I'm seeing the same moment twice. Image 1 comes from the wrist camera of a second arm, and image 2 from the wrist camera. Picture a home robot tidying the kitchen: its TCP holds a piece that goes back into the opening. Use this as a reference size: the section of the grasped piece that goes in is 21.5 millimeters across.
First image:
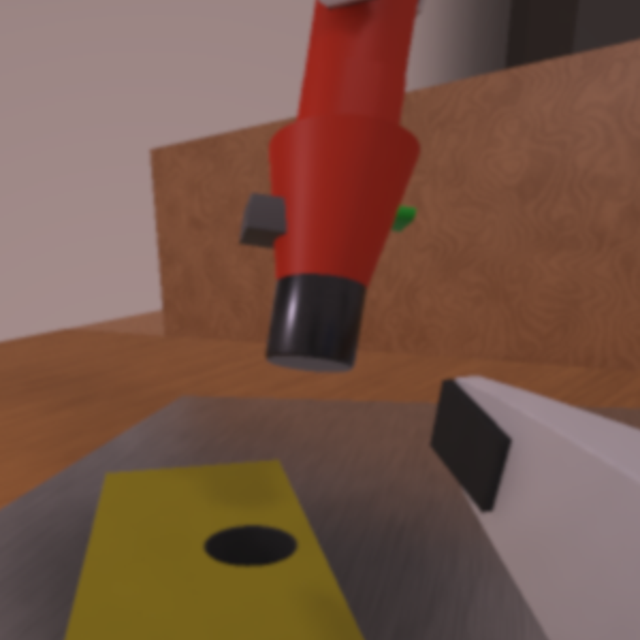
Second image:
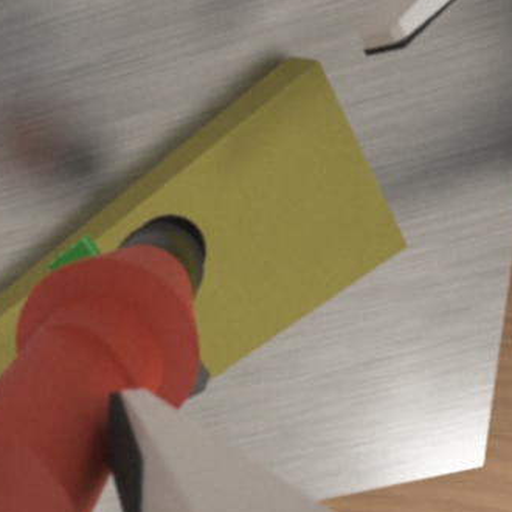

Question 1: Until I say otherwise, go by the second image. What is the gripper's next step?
Tilt the piece's rear end 22.7° right, pivoting on its tip. Move the piece 0.012 m right and 0.010 m toward the bottom of the picture. Then push it straight in.
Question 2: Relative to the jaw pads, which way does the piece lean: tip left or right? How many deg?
22.7° right
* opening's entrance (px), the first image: (250, 544)
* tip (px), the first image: (308, 364)
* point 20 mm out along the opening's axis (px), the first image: (247, 474)
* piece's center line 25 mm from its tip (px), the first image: (325, 260)
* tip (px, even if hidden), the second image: (158, 268)
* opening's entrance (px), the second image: (165, 257)
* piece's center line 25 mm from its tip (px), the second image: (135, 305)
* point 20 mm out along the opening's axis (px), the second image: (180, 278)
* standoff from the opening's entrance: 0.046 m
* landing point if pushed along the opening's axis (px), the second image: (127, 221)
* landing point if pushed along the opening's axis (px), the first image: (308, 535)
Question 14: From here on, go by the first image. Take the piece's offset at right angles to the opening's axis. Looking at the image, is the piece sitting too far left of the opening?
No
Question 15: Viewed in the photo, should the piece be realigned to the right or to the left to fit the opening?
Left
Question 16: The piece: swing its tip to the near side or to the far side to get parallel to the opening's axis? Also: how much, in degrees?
20.6° to the far side
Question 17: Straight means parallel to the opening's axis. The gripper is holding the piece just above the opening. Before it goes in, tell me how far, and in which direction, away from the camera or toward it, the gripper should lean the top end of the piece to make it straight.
20.6 degrees, toward the camera
